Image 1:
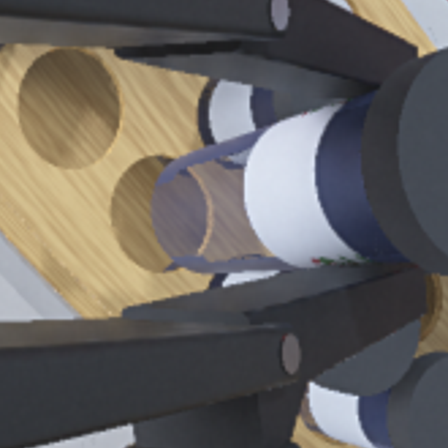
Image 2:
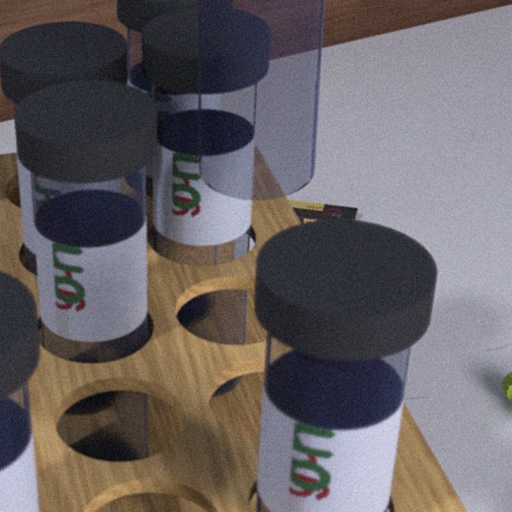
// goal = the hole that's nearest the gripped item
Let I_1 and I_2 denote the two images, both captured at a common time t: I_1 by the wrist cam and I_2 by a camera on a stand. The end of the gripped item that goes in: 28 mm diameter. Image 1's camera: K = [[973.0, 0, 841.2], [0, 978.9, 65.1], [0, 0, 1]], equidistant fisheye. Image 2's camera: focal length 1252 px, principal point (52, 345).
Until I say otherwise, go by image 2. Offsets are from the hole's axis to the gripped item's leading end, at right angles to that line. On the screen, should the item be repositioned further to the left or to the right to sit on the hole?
It should be repositioned further to the left.
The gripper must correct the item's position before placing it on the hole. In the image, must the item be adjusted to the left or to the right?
To the left
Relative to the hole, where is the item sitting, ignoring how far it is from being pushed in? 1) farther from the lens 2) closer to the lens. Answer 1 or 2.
2
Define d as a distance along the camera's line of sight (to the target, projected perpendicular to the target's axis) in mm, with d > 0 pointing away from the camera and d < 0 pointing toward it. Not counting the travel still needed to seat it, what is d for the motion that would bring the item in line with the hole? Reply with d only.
1.9
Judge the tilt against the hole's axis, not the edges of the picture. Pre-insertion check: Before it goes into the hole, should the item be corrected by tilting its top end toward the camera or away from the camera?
Its top end should be tilted 3° away from the camera.
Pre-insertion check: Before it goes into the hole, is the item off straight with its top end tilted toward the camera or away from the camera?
Its top end is tilted 3° toward the camera.
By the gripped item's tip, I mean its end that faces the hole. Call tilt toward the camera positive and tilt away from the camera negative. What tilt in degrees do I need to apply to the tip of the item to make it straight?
+3°
